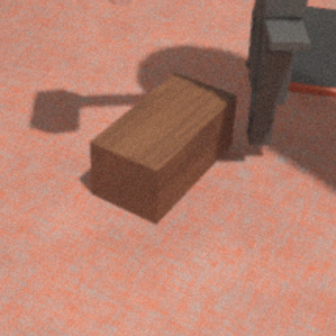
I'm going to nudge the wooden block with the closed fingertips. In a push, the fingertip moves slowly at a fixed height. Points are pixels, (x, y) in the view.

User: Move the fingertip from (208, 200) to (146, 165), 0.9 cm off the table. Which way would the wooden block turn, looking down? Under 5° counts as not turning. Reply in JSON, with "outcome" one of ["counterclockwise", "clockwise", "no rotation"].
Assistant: {"outcome": "clockwise"}

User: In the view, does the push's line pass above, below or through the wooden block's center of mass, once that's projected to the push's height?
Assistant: Below it

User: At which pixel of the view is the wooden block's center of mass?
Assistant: (166, 143)
